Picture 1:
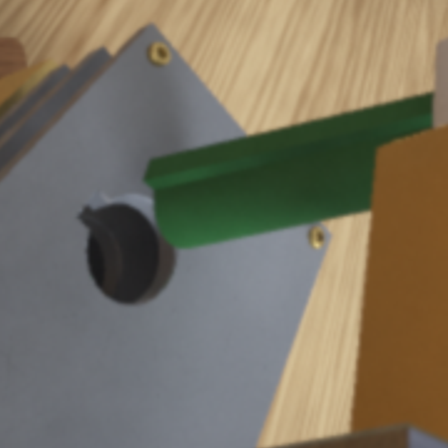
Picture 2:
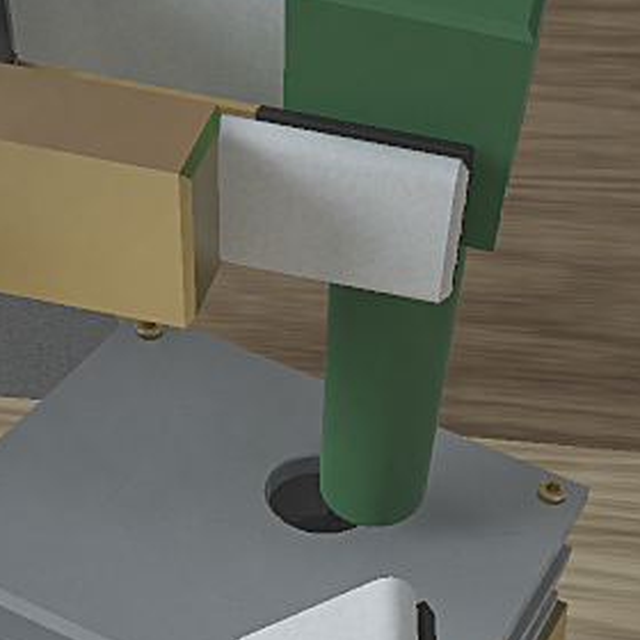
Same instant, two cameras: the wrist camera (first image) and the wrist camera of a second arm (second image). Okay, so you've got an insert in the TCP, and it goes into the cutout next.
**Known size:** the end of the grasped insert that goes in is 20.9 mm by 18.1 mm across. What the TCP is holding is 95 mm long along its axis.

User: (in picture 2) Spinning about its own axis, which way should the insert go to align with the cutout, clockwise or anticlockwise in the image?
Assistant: It should go clockwise.
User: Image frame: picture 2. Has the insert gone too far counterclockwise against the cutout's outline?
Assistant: Yes
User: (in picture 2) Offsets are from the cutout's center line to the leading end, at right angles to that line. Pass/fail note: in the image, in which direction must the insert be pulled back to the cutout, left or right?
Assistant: Left
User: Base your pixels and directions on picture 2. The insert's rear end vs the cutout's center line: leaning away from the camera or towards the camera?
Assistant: towards
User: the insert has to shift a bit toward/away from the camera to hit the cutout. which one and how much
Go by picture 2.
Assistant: away, 3.6 mm
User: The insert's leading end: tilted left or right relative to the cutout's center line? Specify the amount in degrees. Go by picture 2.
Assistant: 0°
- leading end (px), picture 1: x=184, y=201
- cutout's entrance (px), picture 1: x=134, y=248
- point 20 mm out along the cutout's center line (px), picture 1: x=215, y=221
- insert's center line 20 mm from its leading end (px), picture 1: x=276, y=180
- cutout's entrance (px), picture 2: x=322, y=492
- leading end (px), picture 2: x=372, y=482
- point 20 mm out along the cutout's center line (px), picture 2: x=328, y=403
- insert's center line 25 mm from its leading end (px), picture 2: x=383, y=384
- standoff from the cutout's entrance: 6.9 mm
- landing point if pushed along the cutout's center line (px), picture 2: x=369, y=511
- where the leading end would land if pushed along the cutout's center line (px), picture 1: x=159, y=210
